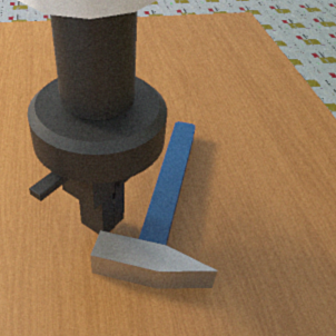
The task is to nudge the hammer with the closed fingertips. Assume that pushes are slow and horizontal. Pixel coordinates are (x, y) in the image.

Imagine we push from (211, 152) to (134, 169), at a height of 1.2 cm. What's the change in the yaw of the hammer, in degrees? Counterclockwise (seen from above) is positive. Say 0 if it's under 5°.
35

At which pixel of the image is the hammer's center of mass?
(145, 252)
